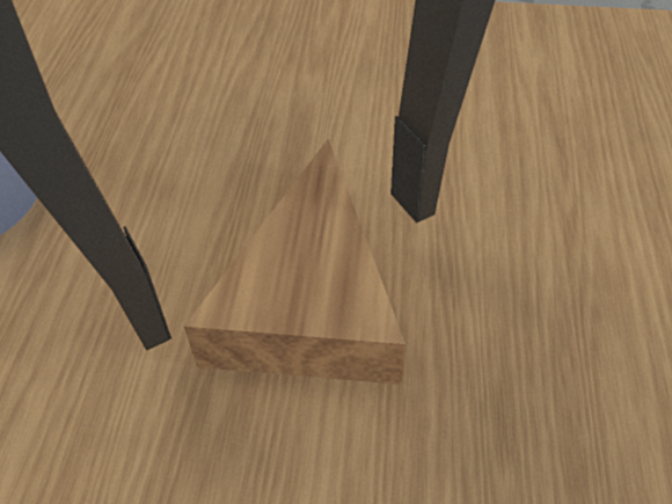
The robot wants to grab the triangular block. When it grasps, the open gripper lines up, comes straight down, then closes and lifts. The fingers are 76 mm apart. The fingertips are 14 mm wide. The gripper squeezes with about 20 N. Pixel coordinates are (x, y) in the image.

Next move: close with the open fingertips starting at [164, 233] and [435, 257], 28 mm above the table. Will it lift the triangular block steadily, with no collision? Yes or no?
No
